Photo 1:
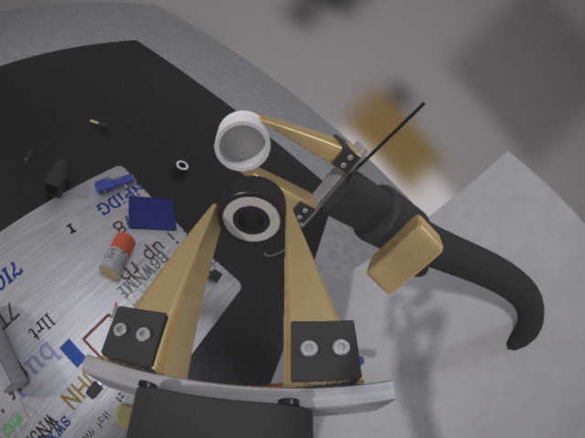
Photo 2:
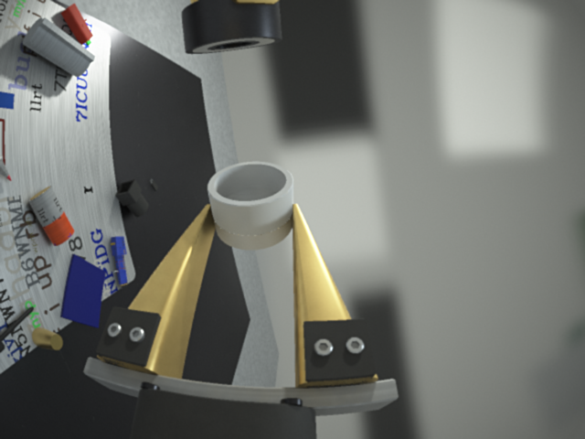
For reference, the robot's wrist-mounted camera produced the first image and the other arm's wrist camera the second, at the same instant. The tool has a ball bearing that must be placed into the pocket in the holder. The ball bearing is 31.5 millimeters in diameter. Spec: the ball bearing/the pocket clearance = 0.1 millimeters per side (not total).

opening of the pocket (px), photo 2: (250, 180)
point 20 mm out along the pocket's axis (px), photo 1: (242, 160)
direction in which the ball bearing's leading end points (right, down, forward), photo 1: [0.01, -0.64, 0.77]
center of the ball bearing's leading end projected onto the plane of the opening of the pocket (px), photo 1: (251, 153)
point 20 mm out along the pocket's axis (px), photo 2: (246, 137)
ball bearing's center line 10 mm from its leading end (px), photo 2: (230, 17)
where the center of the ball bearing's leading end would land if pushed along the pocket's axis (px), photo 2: (244, 190)
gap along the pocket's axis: 57 mm
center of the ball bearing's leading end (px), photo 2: (233, 45)
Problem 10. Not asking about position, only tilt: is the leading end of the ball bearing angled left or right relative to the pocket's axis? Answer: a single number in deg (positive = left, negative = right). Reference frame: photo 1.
-8
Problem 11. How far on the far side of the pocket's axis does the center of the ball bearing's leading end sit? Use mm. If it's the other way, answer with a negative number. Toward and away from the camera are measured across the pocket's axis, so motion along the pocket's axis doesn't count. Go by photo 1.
5
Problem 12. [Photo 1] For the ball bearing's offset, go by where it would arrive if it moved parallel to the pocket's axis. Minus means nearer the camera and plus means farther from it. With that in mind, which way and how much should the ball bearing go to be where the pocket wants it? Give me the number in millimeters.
-5 mm
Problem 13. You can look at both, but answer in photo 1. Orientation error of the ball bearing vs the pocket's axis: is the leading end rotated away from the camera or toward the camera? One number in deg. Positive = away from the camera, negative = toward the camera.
0
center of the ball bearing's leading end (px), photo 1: (254, 202)
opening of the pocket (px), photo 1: (242, 147)
